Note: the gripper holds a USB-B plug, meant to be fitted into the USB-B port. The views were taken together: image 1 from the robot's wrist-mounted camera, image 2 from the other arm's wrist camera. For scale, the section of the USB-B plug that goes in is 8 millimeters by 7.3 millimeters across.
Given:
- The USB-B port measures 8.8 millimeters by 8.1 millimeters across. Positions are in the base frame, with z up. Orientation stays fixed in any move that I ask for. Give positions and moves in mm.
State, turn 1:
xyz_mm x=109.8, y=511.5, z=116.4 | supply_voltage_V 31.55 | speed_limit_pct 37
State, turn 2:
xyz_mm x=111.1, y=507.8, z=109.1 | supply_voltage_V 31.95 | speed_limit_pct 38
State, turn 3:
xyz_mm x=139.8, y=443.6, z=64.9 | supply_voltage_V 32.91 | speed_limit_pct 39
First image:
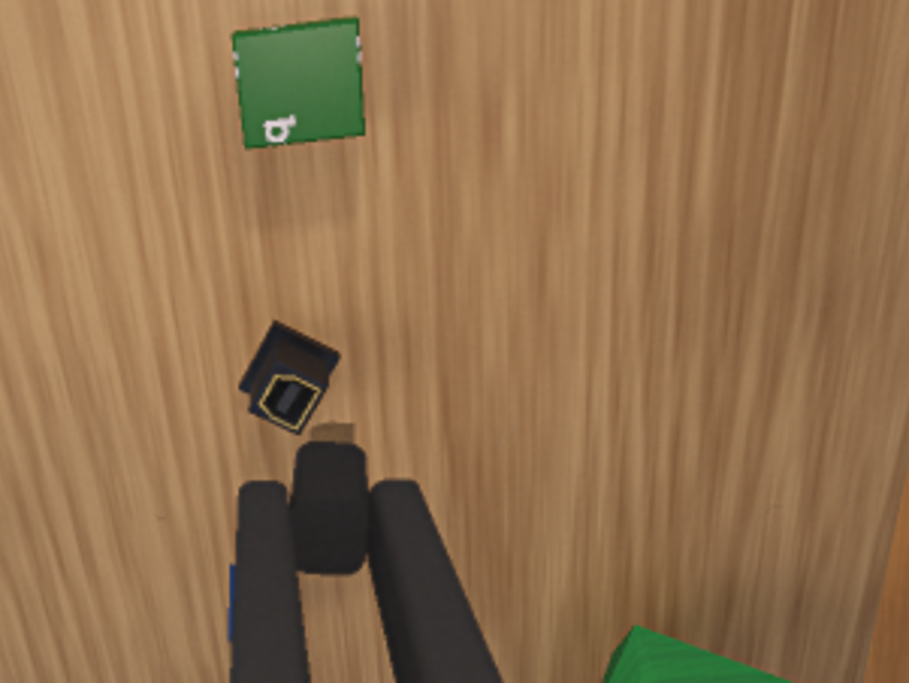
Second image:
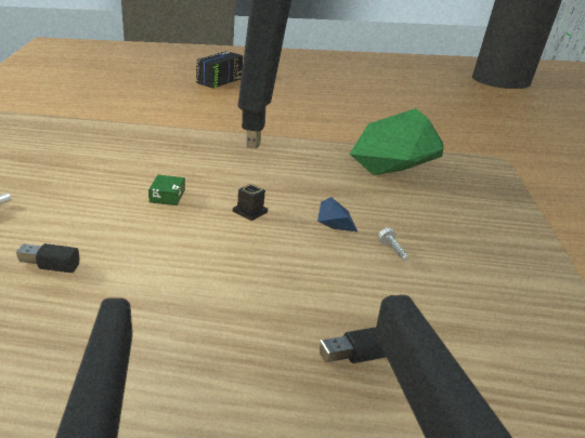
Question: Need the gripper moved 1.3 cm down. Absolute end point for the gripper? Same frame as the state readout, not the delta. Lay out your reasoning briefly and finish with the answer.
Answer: Now at x=139.8, y=443.6, z=64.9
Move by x=0.0, y=0.0, z=-13.0
x: 139.8 + 0.0 = 139.8
y: 443.6 + 0.0 = 443.6
z: 64.9 - 13.0 = 51.9
=> x=139.8, y=443.6, z=51.9

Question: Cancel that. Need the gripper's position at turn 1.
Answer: x=109.8, y=511.5, z=116.4

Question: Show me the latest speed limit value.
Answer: 39%
